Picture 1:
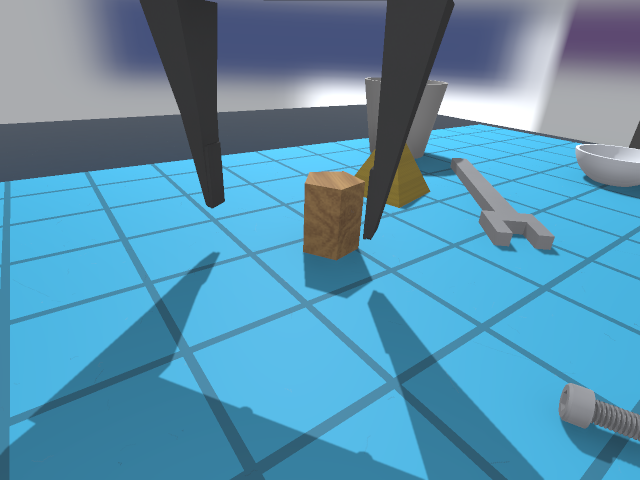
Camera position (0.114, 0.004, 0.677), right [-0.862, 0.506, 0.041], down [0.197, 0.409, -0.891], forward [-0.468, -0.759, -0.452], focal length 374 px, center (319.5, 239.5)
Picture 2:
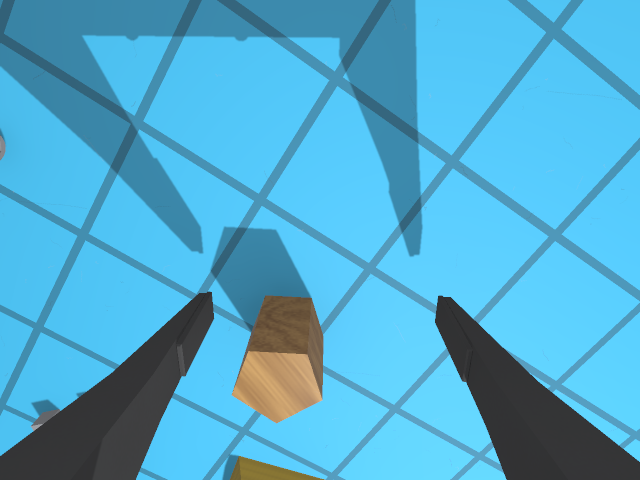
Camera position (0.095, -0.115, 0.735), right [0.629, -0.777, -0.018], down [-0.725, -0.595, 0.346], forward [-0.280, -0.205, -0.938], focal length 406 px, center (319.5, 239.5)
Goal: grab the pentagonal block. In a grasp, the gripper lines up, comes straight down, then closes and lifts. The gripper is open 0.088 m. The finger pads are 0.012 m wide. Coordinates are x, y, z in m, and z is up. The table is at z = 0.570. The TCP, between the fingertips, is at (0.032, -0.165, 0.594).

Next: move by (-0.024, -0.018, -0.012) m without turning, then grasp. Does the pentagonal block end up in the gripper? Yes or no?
Yes

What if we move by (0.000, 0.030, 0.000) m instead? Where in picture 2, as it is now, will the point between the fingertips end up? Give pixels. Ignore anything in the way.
(262, 262)
